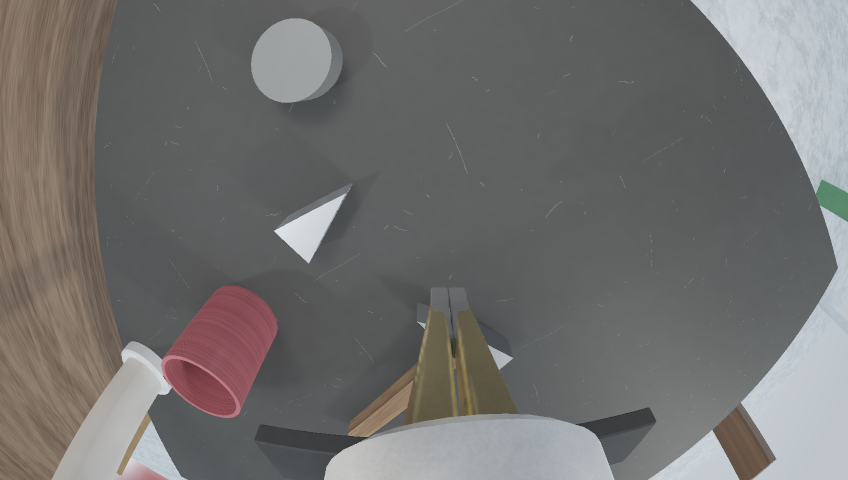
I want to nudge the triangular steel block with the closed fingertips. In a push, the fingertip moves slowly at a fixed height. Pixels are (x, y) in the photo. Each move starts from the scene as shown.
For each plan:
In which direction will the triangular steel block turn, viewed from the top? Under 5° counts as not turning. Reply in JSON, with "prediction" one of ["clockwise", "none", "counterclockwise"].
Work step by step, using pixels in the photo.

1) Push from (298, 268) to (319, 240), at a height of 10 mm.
Center of mass: (313, 222)
Looking along the push, its line passes 11 mm right of the center of mass.
Pushing on the right turns it counterclockwise.
Answer: {"prediction": "counterclockwise"}

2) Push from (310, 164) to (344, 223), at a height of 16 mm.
Center of mass: (313, 222)
Looking along the push, its line passes 21 mm left of the center of mass.
Pushing on the left turns it clockwise.
Answer: {"prediction": "clockwise"}

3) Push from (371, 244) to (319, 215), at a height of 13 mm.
Center of mass: (313, 222)
Looking along the push, its line passes 7 mm right of the center of mass.
Pushing on the right turns it counterclockwise.
Answer: {"prediction": "counterclockwise"}

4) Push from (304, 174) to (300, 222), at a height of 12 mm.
Center of mass: (313, 222)
Looking along the push, its line passes 11 mm right of the center of mass.
Pushing on the right turns it counterclockwise.
Answer: {"prediction": "counterclockwise"}

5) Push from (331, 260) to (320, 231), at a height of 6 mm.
Center of mass: (313, 222)
Looking along the push, its line passes 1 mm left of the center of mass.
The fingertip meets that side 45° from head-on, so it slides along it, and the force ends up left of the center of mass.
That turns it clockwise.
Answer: {"prediction": "clockwise"}

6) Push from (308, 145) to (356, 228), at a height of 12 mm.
Center of mass: (313, 222)
Looking along the push, its line passes 25 mm left of the center of mass.
Pushing on the left turns it clockwise.
Answer: {"prediction": "clockwise"}

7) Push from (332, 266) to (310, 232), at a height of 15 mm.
Center of mass: (313, 222)
Looking along the push, its line passes 6 mm left of the center of mass.
Pushing on the left turns it clockwise.
Answer: {"prediction": "clockwise"}
